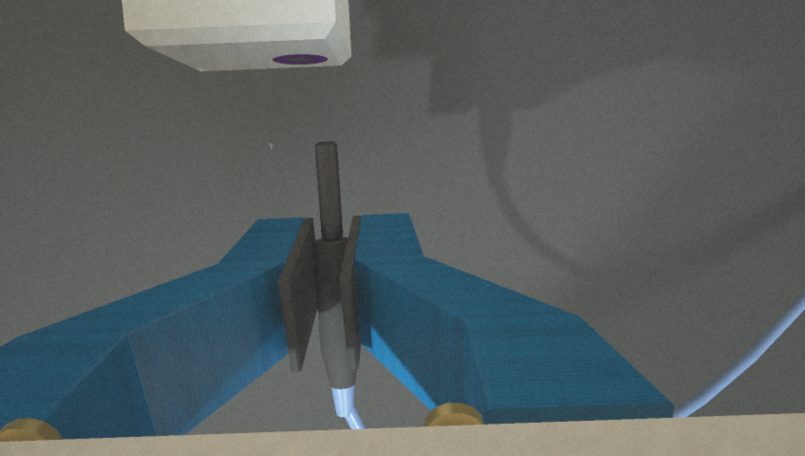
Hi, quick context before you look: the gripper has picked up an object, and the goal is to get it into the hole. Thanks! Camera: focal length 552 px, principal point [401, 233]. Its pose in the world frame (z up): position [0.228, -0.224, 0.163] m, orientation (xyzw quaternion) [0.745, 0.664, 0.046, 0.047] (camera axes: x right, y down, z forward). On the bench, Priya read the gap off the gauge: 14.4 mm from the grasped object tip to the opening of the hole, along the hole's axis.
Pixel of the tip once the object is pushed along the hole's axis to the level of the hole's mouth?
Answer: [320, 59]
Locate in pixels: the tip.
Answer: [325, 141]
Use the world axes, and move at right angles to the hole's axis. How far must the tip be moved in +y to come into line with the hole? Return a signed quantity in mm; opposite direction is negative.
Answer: -3.5
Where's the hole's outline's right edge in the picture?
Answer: [313, 59]
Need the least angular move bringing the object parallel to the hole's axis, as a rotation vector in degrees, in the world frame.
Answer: [0, -1, -1]
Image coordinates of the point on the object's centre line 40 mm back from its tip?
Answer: [340, 354]
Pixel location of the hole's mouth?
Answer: [300, 59]
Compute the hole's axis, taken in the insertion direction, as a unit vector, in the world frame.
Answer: [-1.00, 0.07, 0.00]
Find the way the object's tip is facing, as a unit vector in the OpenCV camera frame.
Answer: [-0.05, -0.99, -0.15]
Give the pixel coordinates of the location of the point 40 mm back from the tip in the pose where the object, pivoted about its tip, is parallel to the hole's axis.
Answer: [338, 355]
